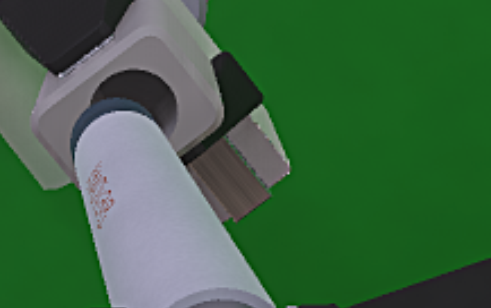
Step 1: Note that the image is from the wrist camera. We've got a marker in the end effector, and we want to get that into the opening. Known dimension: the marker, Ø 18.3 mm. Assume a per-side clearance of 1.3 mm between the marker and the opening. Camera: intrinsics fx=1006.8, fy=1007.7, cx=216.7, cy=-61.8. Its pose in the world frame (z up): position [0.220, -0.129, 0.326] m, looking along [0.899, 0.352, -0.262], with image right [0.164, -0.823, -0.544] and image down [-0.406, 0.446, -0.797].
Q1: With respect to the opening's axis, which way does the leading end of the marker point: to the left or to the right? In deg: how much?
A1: Left, 7.6°

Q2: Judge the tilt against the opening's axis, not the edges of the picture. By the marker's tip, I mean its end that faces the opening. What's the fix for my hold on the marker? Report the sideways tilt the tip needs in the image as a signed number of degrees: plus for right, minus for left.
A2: 7.6°
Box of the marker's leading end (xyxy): [74, 101, 153, 179]

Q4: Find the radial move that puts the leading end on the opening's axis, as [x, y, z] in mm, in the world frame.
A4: [0.1, -1.7, -4.2]
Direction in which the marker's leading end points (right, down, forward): [-0.21, -0.05, 0.98]
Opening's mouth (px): (133, 112)
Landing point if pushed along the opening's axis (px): (117, 102)
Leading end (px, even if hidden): (114, 140)

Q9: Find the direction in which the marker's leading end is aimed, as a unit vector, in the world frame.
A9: [0.86, 0.49, -0.10]
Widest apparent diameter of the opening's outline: 89 px
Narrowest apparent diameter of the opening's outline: 86 px
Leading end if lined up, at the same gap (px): (132, 152)
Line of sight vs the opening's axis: 16.7°
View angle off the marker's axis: 15.6°

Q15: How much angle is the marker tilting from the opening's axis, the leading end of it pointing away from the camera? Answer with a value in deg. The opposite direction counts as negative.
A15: 4.3

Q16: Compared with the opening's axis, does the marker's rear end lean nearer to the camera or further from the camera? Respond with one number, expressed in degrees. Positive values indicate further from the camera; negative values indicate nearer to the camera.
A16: -4.3

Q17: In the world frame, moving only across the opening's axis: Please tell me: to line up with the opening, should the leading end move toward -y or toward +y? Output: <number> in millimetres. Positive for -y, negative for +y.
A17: 1.7
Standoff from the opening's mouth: 28.3 mm

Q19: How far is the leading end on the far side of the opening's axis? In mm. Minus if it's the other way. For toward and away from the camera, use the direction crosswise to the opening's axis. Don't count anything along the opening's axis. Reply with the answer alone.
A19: -2.4

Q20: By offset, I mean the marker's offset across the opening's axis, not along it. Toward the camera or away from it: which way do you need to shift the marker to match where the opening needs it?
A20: Away

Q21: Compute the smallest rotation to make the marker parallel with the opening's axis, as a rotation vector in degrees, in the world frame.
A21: [-1, 1, -9]
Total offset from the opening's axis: 4.5 mm
